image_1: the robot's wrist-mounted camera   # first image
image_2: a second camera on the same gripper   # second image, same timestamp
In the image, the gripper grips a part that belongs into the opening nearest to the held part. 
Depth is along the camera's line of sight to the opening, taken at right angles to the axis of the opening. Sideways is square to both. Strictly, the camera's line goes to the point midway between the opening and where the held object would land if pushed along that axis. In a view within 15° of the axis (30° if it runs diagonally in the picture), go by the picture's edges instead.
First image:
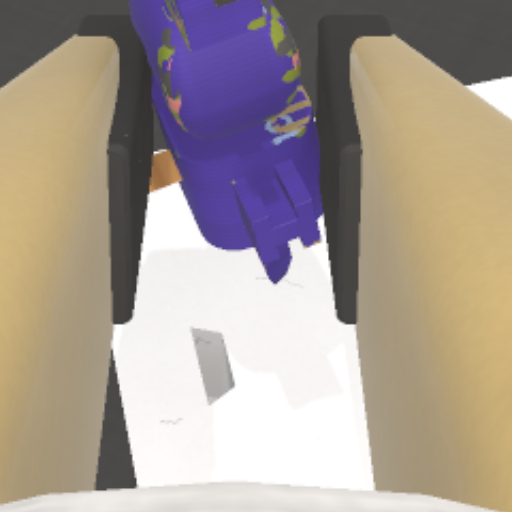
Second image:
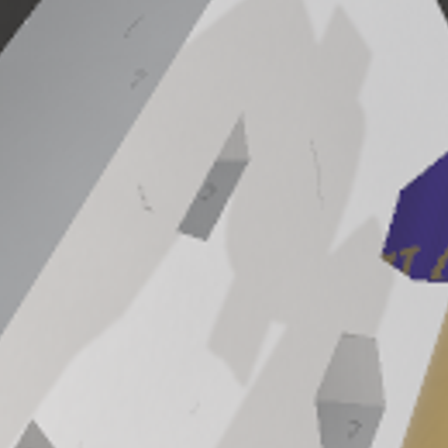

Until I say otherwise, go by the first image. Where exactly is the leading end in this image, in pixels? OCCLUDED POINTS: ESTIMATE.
(273, 264)

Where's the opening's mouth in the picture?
(213, 362)

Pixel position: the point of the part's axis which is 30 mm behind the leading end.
(221, 71)

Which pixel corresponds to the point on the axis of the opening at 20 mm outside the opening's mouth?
(196, 251)

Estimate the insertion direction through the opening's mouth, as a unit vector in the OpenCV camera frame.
[0.08, 0.75, 0.65]

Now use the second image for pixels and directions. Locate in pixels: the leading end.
(395, 229)

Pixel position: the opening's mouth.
(219, 184)

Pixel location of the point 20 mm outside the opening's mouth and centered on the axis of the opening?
(436, 186)

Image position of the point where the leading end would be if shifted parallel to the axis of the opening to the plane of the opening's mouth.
(277, 226)

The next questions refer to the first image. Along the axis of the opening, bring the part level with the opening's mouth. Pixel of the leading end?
(279, 327)

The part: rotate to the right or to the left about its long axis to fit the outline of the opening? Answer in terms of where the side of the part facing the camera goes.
Left

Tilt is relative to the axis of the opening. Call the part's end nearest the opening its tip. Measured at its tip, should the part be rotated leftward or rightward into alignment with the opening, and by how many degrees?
Leftward, 6°

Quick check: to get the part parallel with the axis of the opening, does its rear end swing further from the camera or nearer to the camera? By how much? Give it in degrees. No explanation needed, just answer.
Nearer, 1°

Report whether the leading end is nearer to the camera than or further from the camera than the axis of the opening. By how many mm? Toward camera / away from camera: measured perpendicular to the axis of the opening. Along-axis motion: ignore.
Further, 3.7 mm

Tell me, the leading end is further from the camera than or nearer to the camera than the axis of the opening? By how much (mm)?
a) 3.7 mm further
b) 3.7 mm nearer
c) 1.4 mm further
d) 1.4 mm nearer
a

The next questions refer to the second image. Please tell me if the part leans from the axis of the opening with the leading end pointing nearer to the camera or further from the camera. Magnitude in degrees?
Further, 3°

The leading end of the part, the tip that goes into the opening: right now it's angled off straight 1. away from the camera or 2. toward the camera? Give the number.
1
